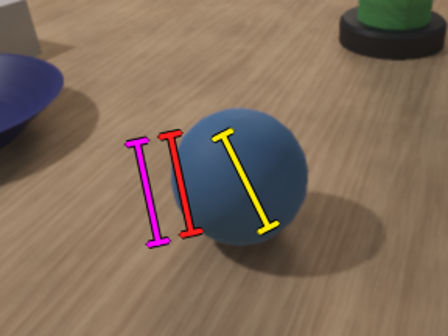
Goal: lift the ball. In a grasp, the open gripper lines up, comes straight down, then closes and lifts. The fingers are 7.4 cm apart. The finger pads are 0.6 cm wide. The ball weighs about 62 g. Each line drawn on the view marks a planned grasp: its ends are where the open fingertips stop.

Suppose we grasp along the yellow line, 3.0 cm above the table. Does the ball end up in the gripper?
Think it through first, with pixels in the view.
Open fingertips: (222, 135) and (268, 227)
Way in: clear.
The fingers overlap it by 2.8 cm from their tips.
Width at the pads: 5.8 cm
Once gripped, the pads press on it about 10° from head-on.
Weight: about 62 g
Center of mass: (240, 177), 0.2 cm horizontally from the middle of where it's gripped
The pads can hold that.
Answer: Yes.
